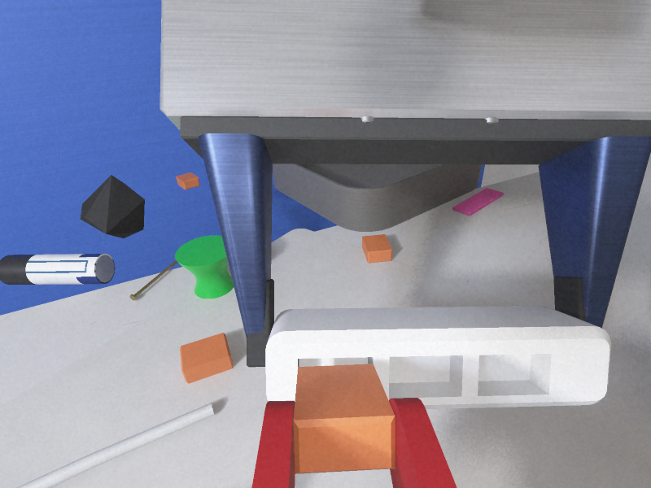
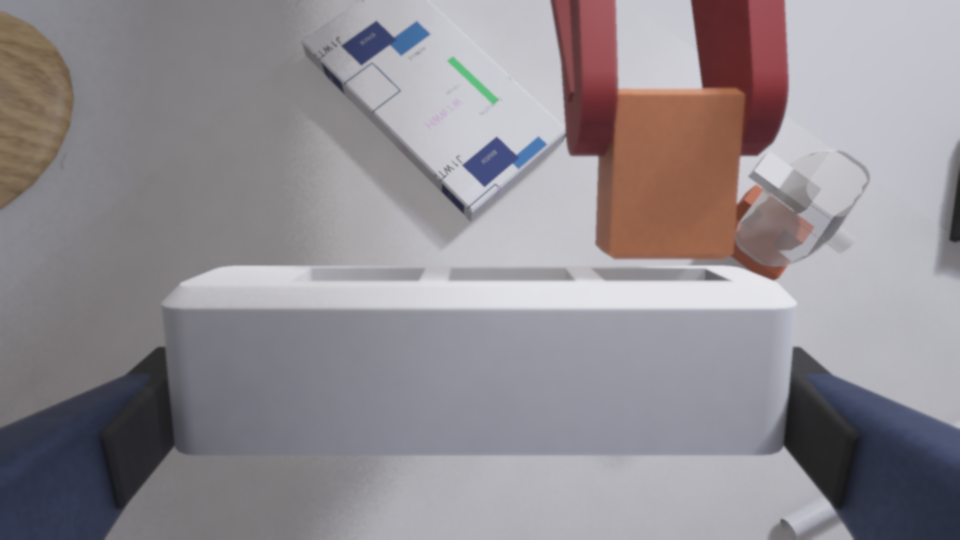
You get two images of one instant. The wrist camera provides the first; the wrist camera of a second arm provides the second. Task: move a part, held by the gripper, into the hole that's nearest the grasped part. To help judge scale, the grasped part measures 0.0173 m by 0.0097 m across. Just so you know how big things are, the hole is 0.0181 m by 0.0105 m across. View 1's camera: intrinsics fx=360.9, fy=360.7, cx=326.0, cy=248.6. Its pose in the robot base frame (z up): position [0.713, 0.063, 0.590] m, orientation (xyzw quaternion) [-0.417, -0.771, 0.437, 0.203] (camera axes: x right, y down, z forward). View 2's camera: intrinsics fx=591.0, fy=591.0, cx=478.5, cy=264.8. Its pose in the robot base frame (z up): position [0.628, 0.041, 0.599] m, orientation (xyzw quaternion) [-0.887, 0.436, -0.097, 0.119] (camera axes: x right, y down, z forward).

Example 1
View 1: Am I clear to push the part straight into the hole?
Yes. It's lined up and straight, so slide it straight in.
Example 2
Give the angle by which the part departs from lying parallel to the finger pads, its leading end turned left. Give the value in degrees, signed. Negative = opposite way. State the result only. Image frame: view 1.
0
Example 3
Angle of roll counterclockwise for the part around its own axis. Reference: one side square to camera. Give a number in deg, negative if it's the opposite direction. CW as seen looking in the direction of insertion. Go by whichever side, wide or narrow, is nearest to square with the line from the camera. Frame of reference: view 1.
-7
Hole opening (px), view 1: (335, 378)
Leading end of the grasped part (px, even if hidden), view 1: (335, 383)
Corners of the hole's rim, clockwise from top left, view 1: (297, 358), (373, 357), (372, 398), (298, 400)
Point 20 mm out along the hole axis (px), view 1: (342, 427)
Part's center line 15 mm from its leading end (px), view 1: (341, 420)
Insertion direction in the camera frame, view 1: [-0.04, -0.09, 0.99]
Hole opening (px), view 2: (658, 274)
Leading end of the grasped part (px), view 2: (660, 255)
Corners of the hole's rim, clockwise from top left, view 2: (590, 268), (705, 268), (733, 281), (604, 281)
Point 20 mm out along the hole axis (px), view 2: (665, 136)
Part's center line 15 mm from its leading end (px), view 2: (665, 151)
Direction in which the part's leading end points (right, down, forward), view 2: [0.00, 0.99, 0.17]
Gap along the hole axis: 2.9 mm
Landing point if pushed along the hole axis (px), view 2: (659, 274)
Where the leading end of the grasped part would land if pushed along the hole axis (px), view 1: (335, 378)
